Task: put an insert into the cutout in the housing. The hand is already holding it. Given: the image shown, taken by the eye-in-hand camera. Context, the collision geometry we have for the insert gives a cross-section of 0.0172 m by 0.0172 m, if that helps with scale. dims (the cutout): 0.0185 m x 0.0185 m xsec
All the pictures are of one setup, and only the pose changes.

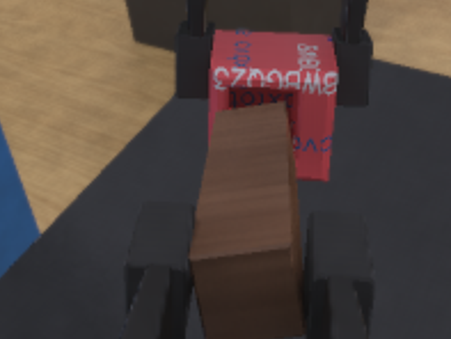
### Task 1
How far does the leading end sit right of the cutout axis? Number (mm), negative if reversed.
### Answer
-1.3
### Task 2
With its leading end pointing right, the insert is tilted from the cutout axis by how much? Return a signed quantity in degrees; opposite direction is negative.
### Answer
1
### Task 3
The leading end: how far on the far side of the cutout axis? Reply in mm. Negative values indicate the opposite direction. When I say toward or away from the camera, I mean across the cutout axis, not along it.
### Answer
-1.8
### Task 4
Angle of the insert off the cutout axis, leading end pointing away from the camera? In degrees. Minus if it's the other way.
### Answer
8
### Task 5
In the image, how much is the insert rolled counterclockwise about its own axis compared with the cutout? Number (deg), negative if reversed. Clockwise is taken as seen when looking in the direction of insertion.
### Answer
12
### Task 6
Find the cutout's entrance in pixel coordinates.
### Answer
(261, 122)
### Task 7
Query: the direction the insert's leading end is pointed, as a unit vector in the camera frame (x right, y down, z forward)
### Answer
[0.06, -0.26, 0.96]

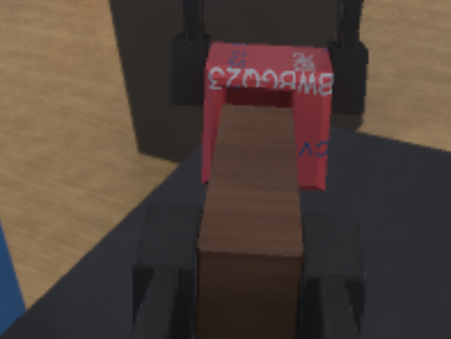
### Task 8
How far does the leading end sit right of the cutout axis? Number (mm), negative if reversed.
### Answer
0.0
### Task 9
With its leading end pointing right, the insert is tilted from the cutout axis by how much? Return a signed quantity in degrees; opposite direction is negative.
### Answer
0
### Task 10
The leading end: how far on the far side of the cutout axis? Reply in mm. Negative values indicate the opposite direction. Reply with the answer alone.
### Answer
0.0
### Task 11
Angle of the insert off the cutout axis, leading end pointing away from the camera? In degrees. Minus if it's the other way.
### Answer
0
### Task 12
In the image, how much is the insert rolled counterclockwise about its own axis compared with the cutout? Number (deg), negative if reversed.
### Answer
0
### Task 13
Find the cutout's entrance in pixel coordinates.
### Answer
(256, 125)
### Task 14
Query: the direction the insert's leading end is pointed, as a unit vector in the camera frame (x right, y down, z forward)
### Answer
[0.06, -0.26, 0.96]

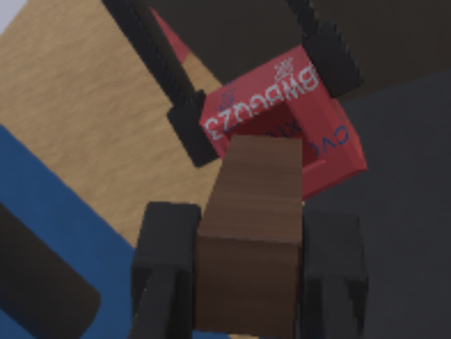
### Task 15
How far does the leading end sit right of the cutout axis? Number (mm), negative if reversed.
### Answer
-1.5
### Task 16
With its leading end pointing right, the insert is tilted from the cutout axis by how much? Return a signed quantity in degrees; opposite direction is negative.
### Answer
2
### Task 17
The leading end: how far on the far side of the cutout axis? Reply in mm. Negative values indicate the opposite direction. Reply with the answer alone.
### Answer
0.8
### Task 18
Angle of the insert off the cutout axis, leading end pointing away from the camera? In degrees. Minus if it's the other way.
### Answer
8
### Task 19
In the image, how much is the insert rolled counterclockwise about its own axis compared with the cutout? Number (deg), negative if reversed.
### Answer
-32
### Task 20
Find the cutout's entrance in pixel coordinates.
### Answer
(271, 148)
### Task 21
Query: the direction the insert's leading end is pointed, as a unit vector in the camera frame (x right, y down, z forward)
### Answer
[0.10, -0.13, 0.99]

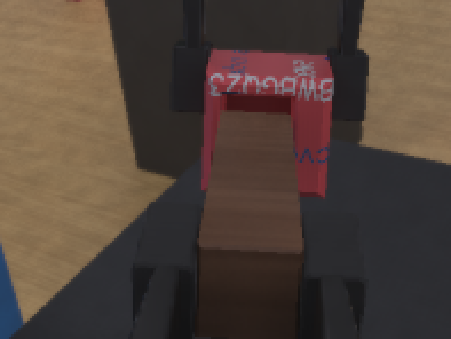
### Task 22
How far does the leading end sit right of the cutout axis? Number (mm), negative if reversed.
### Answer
-0.5
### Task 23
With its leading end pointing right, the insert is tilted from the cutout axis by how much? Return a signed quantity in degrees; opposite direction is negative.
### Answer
0
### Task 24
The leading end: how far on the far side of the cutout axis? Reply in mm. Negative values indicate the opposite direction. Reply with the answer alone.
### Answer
0.4
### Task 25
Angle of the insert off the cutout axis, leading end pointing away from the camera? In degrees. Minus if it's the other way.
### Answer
1
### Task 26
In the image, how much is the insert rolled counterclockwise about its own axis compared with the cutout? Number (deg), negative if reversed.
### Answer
0
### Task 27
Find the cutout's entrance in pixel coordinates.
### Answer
(256, 131)
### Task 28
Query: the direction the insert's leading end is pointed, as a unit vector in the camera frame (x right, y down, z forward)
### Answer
[0.06, -0.23, 0.97]

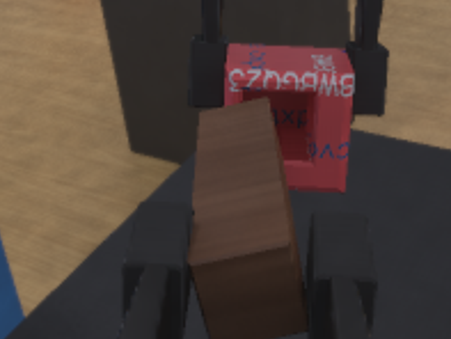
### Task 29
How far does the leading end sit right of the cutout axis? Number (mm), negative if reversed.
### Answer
-8.9
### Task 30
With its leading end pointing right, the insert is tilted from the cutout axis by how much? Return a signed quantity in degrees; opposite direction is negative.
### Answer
-2
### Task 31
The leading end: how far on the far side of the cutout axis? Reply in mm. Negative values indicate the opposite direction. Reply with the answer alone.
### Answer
-0.6
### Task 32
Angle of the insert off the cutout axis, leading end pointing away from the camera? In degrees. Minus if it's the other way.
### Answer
0
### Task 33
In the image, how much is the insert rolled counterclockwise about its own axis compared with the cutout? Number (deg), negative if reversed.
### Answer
16
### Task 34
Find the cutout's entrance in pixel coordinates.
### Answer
(277, 127)
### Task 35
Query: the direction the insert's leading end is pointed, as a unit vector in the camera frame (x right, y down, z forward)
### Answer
[0.01, -0.27, 0.96]

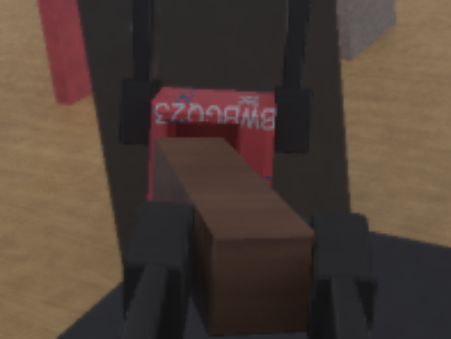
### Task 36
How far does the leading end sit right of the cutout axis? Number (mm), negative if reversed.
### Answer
-2.5
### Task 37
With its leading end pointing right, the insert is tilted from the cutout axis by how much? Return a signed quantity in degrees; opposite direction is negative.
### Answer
-15
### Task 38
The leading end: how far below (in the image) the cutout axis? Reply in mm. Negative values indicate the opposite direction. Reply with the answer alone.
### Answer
-0.2
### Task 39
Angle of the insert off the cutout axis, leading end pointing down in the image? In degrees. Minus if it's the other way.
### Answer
-1
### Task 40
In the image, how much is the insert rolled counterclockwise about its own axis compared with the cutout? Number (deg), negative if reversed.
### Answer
0
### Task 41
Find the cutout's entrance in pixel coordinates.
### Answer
(201, 159)
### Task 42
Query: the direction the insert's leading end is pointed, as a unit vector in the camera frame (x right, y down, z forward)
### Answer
[-0.20, -0.12, 0.97]

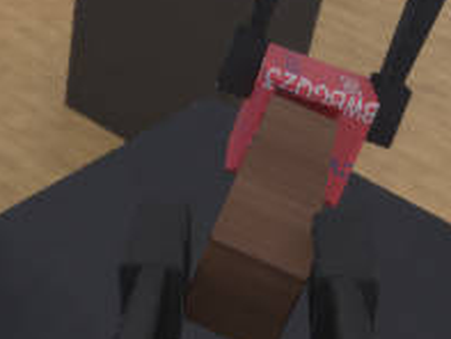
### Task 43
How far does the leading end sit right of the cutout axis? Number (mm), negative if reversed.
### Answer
-0.8
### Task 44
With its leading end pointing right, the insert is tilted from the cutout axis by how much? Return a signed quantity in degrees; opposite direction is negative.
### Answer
8
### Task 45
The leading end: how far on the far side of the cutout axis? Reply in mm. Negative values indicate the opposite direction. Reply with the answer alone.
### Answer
-6.4
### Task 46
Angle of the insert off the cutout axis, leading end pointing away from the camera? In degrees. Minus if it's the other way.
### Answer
0
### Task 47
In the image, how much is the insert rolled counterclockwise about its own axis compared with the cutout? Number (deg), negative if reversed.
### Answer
-2
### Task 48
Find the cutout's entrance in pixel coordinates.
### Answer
(295, 131)
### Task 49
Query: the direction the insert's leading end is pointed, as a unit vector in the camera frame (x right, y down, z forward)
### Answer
[0.20, -0.27, 0.94]

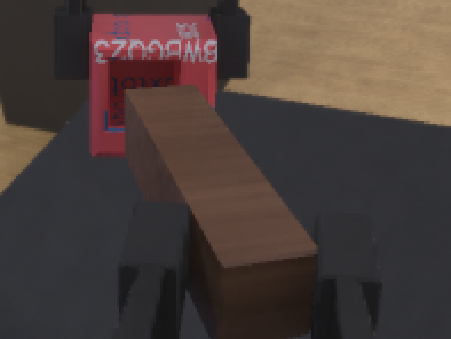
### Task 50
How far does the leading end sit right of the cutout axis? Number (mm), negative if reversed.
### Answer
3.2
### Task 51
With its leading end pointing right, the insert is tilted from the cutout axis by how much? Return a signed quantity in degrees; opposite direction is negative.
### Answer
-12
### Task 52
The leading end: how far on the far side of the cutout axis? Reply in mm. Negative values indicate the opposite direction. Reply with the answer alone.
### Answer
0.6
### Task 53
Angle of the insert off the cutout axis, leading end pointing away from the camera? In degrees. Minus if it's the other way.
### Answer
-4
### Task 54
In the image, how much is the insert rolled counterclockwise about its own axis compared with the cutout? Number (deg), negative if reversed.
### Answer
0
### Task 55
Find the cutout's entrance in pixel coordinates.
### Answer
(144, 95)
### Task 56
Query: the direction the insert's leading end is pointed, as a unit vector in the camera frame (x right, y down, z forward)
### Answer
[-0.30, -0.35, 0.89]
